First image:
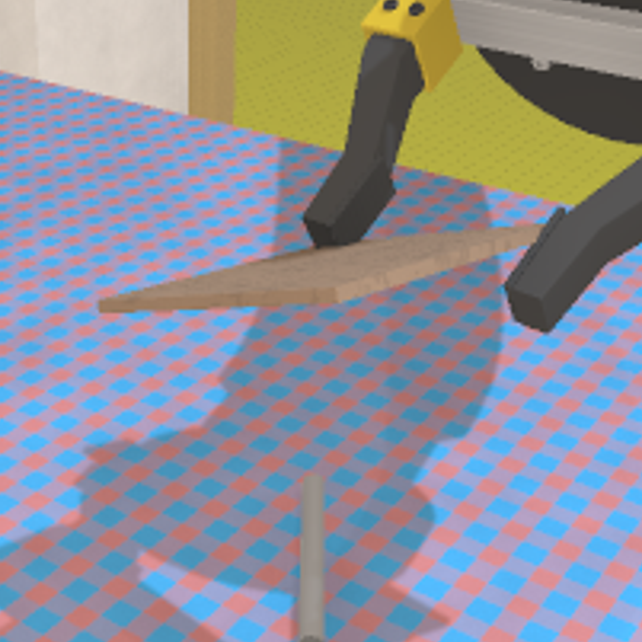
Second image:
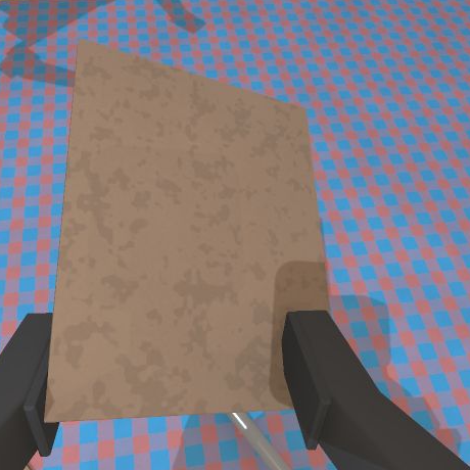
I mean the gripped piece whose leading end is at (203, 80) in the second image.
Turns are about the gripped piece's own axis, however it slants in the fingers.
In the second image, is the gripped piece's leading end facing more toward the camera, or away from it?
away
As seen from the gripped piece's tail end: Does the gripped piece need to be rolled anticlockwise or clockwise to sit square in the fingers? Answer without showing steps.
anticlockwise
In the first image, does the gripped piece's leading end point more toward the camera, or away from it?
toward
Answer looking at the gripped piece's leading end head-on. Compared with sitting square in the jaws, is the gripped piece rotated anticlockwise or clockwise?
anticlockwise
